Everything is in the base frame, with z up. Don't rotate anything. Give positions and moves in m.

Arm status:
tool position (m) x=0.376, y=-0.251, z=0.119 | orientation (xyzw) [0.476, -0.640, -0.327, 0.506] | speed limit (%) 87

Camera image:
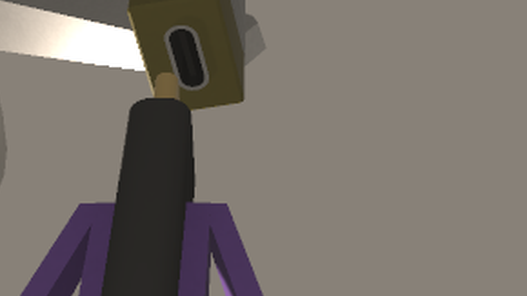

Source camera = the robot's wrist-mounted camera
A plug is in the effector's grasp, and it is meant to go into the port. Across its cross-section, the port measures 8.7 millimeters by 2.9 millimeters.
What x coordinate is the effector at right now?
0.376

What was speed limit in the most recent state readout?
87%

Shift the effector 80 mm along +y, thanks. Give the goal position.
x=0.376, y=-0.171, z=0.119
